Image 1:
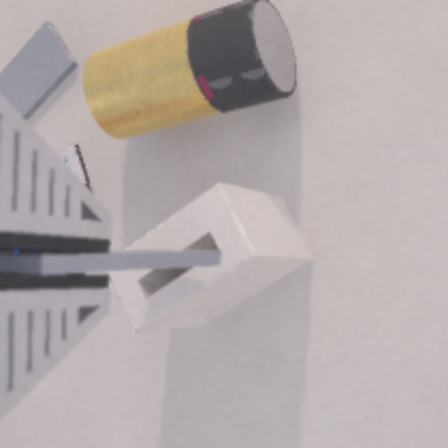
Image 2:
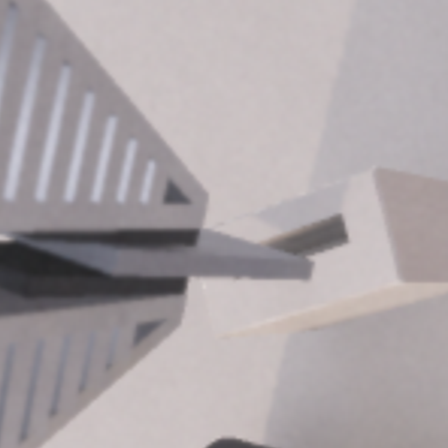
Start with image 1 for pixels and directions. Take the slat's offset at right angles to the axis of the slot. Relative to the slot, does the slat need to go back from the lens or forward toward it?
Back from the lens, 3.3 mm.
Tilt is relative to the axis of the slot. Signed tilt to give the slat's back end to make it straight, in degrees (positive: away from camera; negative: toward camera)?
-5°
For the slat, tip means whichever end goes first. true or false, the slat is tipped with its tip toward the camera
true
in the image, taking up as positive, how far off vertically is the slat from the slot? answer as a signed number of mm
+1.9 mm
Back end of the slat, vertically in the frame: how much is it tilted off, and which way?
2°, down
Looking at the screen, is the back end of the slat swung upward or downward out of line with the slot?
downward
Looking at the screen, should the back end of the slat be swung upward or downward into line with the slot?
upward
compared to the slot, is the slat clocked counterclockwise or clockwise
clockwise
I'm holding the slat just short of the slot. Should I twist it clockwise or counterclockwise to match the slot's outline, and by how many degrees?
Counterclockwise, 31 degrees.
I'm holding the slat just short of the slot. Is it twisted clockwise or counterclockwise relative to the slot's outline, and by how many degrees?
Clockwise, 31 degrees.
